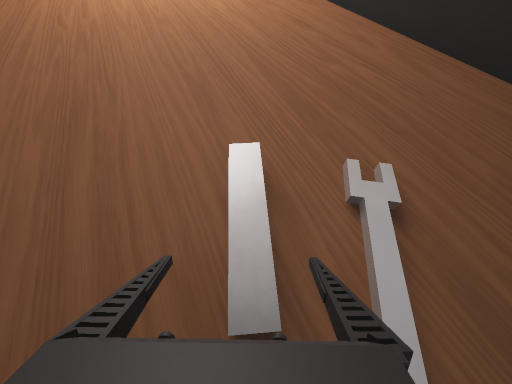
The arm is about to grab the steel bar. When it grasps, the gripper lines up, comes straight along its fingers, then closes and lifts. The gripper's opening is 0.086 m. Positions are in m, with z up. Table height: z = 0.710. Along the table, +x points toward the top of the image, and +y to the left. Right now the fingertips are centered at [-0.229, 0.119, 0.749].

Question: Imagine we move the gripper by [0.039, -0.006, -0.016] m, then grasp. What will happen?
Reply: It's held firmly, and lifts cleanly.

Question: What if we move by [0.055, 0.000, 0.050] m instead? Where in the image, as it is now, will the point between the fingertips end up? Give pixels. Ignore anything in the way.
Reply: [239, 139]

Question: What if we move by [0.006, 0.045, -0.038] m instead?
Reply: [187, 264]

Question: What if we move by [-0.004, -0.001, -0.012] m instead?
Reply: [242, 271]

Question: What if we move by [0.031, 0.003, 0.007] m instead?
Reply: [237, 211]

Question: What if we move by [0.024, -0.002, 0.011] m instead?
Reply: [243, 217]

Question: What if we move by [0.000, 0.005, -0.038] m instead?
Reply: [236, 273]
